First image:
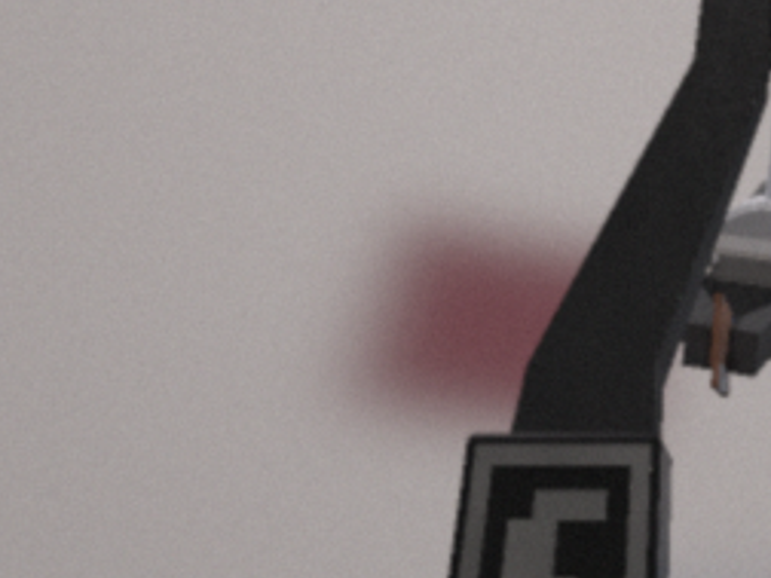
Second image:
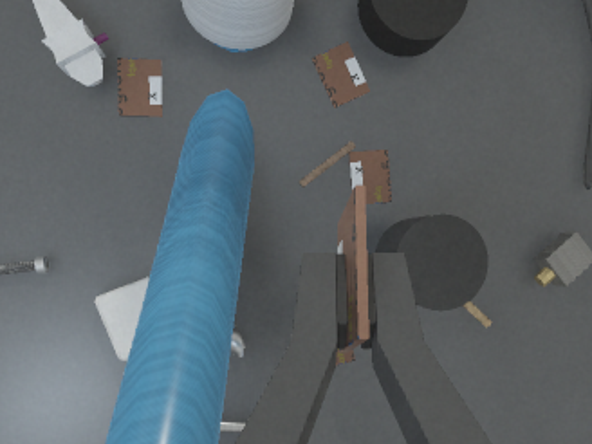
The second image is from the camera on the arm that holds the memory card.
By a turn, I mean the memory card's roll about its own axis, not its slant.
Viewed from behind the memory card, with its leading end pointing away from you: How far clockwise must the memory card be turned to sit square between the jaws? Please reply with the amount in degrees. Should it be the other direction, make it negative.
-6.4
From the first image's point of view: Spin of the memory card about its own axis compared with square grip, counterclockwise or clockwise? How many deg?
6.4° counterclockwise
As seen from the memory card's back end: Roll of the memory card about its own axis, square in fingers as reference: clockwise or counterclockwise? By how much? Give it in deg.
6.4° clockwise
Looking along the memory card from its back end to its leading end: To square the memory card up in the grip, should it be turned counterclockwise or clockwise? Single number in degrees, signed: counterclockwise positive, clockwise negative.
6.4
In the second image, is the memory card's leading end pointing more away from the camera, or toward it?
away
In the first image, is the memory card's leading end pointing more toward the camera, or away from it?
toward
